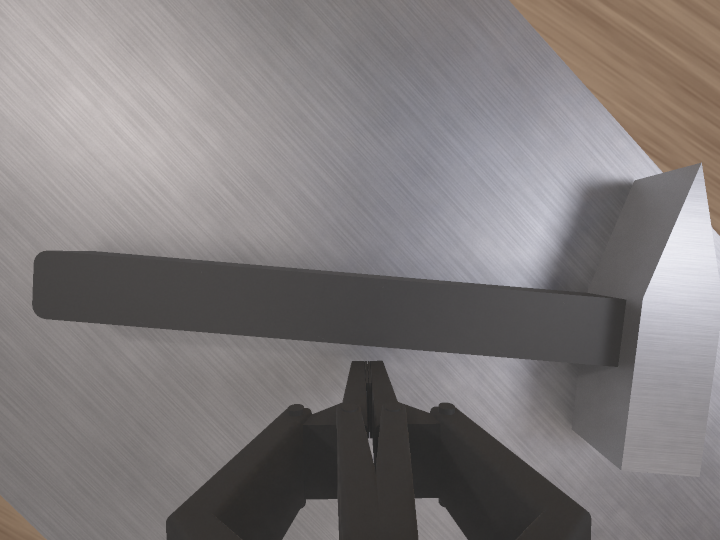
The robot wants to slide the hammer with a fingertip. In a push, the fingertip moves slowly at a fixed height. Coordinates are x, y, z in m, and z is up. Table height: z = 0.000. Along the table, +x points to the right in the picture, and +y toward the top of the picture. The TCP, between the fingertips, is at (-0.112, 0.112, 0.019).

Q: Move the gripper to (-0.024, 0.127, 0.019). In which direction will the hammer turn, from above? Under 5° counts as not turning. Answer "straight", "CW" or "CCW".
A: CW
